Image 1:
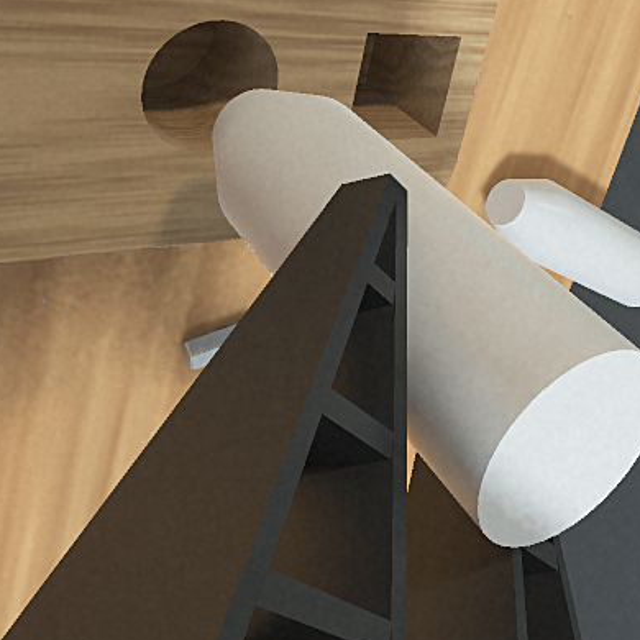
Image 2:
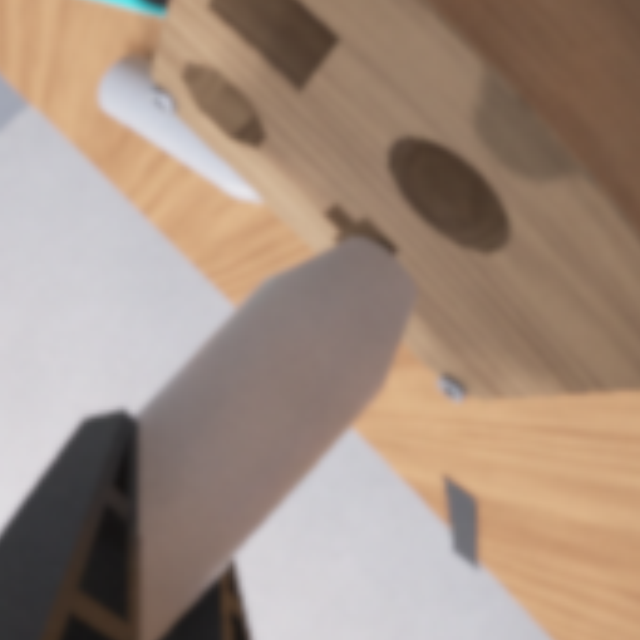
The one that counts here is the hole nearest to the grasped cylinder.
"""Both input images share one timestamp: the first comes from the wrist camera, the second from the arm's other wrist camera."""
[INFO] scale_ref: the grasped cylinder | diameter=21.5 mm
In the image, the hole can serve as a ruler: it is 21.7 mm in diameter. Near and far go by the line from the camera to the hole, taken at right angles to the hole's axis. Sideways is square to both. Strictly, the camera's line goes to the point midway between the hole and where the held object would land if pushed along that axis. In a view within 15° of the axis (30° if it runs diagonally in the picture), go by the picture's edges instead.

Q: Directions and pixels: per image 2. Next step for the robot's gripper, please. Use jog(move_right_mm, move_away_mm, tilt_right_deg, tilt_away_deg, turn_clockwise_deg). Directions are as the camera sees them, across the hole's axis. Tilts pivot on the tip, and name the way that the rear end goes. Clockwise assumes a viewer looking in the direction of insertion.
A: jog(0.0, -0.1, 0, 0, 0)

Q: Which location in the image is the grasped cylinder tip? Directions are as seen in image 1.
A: [254, 129]

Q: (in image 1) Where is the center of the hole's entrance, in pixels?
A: [212, 87]

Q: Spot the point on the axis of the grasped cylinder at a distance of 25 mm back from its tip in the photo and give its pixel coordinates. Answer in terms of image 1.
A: [339, 214]

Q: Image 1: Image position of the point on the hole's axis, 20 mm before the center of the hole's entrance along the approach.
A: [268, 143]

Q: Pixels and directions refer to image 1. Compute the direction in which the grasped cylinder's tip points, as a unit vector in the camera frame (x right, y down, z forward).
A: [-0.57, -0.42, 0.71]

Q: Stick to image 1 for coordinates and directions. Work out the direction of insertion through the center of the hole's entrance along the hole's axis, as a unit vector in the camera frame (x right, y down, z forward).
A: [-0.57, -0.42, 0.71]

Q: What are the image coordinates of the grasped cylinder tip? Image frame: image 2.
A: [381, 270]

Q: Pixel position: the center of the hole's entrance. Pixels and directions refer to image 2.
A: [447, 196]

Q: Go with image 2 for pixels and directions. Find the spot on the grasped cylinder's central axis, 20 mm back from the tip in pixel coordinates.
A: [285, 377]

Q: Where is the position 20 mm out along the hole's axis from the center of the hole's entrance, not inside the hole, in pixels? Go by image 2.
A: [360, 294]

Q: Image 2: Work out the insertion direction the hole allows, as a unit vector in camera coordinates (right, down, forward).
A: [0.68, -0.72, 0.14]

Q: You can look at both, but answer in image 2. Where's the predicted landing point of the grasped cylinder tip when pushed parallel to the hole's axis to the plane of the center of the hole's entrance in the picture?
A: [447, 196]

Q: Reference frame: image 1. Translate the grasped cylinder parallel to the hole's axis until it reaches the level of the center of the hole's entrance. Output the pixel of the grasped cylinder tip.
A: [212, 87]

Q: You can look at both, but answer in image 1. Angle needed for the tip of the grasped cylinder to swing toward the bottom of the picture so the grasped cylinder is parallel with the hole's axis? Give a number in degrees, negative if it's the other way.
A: 0.2

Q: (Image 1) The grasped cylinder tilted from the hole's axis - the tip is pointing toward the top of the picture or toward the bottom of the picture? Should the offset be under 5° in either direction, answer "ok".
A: ok
